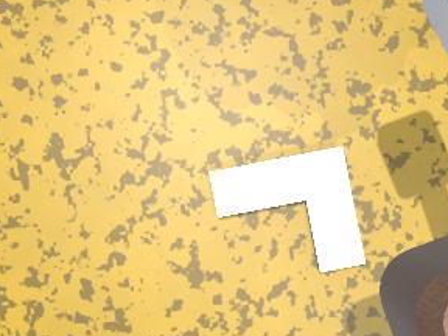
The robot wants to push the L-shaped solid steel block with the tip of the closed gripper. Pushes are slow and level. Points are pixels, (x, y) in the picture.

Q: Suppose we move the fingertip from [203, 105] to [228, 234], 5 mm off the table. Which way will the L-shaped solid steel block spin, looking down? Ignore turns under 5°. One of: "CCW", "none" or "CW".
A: CCW
